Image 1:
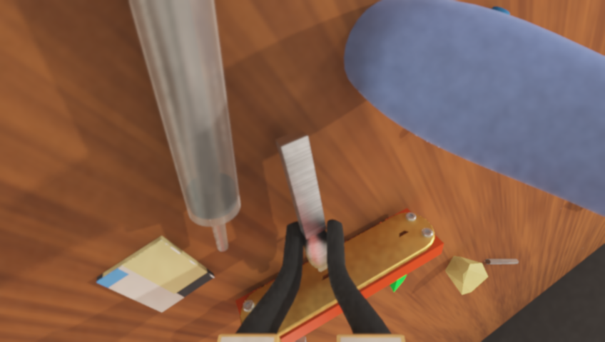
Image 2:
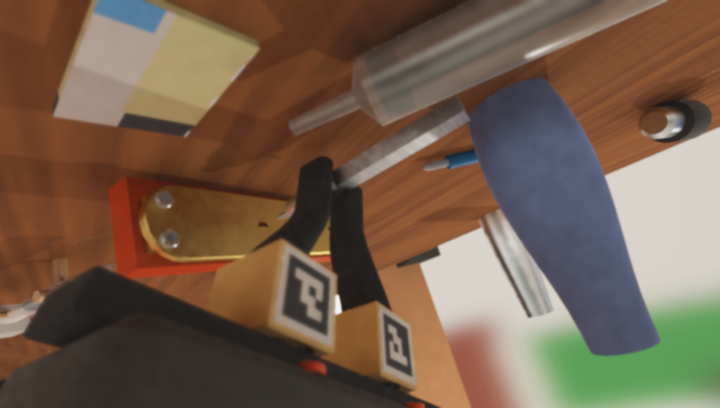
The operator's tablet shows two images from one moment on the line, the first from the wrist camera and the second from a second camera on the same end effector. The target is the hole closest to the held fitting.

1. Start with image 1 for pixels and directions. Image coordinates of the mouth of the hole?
(326, 276)

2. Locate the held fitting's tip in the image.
(323, 269)

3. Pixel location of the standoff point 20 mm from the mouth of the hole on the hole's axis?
(320, 251)

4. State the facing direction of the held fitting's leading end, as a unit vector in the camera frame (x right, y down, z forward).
[0.18, 0.78, 0.60]

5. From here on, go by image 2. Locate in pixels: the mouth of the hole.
(262, 224)

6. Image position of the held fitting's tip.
(278, 218)

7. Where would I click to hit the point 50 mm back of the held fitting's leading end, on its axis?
(406, 141)

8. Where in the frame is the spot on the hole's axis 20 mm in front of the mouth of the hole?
(306, 202)

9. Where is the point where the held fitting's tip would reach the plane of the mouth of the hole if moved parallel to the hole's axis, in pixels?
(261, 226)

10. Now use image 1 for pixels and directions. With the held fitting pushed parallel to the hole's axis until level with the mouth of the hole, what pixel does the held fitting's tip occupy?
(325, 279)

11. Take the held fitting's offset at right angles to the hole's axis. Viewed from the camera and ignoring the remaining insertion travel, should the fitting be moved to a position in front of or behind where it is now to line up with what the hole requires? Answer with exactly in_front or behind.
behind

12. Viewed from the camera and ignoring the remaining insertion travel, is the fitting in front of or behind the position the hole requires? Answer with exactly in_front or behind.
in_front

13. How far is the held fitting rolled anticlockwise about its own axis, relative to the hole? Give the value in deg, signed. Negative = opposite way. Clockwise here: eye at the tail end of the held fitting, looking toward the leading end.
+1

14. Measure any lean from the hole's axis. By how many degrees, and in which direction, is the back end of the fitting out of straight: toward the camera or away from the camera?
4°, away from the camera

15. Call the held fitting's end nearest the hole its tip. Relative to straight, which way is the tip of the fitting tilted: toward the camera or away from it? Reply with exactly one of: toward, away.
toward

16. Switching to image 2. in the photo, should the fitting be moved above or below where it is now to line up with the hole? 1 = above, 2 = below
1

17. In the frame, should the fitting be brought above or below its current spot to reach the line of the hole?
Above

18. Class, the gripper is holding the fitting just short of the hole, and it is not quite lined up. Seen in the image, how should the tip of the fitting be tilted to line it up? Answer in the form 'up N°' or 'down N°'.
up 3°

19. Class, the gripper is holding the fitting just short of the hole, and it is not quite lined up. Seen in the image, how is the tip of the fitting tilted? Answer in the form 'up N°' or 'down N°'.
down 3°

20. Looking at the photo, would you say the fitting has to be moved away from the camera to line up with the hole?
Yes

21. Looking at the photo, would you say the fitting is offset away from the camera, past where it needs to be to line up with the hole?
No
